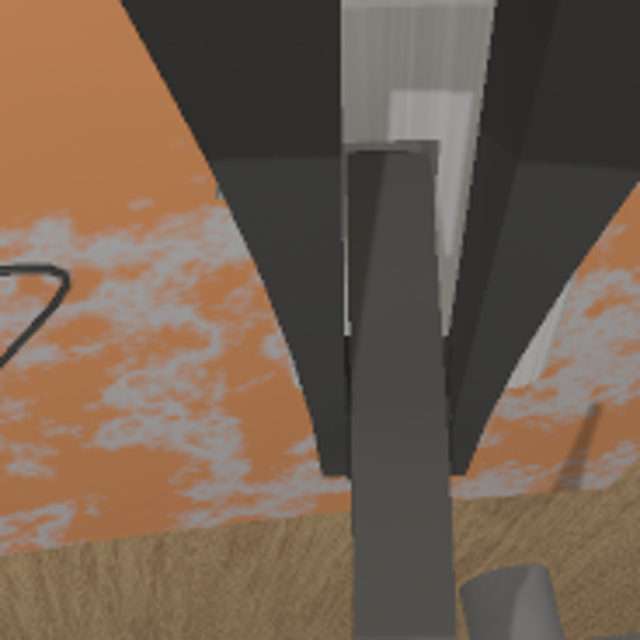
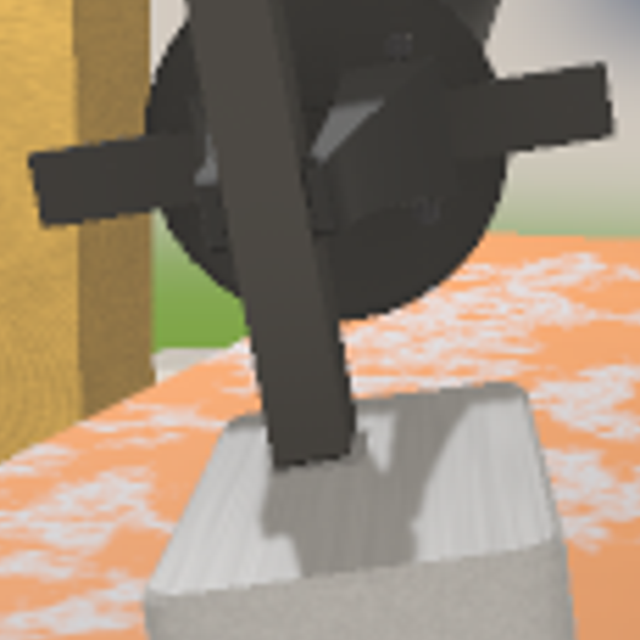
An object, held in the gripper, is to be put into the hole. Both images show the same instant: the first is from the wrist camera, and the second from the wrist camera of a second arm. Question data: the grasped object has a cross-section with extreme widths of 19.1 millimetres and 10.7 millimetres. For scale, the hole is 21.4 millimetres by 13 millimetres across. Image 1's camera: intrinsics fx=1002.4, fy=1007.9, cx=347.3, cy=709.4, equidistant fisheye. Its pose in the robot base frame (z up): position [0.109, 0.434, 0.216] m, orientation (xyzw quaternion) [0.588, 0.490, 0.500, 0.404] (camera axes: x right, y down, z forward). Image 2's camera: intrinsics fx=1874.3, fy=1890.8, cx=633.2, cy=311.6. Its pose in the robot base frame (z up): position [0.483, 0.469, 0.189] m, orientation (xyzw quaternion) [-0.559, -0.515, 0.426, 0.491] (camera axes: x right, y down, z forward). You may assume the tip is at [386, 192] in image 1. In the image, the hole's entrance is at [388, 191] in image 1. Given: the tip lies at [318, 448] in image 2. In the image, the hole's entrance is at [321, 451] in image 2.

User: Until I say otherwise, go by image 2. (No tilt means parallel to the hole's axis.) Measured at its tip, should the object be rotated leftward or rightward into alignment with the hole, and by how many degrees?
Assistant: Leftward, 3°
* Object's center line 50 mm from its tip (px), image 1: [398, 529]
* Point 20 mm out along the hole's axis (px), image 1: [401, 310]
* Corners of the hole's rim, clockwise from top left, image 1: [339, 143], [440, 139], [431, 234], [343, 239]
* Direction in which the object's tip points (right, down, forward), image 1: [-0.01, -0.98, 0.17]
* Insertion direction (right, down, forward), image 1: [-0.06, -0.98, 0.17]
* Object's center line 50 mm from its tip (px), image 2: [252, 95]
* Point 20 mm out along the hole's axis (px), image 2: [302, 311]
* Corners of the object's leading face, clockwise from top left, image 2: [291, 439], [353, 429], [346, 457], [280, 468]
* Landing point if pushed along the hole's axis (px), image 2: [318, 451]
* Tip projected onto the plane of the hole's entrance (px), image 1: [385, 190]
